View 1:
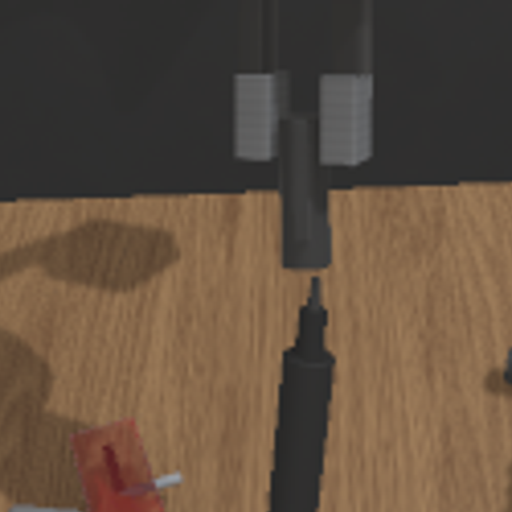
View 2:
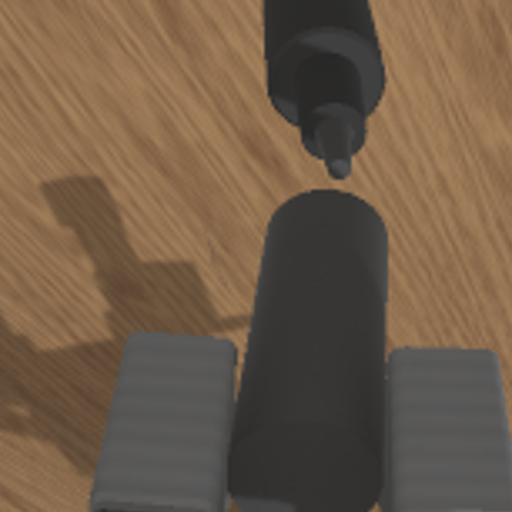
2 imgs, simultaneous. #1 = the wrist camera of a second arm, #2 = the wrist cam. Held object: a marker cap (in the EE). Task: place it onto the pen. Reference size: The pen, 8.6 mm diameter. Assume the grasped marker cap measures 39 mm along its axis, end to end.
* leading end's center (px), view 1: (306,265)
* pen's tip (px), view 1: (316,278)
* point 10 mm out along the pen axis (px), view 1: (320,242)
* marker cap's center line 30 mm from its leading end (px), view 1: (304,152)
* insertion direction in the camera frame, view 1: [-0.07, 0.98, 0.19]
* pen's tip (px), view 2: (339,170)
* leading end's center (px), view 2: (327,240)
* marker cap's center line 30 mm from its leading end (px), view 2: (310,411)
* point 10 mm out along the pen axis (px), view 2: (346,217)
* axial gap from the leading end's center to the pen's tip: 4.8 mm
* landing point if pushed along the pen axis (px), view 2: (324,217)
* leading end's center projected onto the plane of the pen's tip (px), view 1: (304,282)
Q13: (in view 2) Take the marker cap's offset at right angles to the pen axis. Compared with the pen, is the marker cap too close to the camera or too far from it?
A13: Too far
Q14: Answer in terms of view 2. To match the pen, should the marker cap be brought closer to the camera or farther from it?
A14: Closer
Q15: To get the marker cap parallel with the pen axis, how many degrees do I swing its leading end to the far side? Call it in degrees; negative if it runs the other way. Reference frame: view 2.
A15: -1
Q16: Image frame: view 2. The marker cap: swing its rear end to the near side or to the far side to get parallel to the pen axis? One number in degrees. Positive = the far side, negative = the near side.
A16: 1
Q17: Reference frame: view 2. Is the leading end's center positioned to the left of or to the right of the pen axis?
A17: left
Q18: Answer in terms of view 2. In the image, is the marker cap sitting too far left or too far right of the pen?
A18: Left
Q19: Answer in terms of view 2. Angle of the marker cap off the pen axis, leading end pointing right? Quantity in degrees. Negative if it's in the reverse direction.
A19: 6
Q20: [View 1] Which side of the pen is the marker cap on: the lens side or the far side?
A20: the lens side
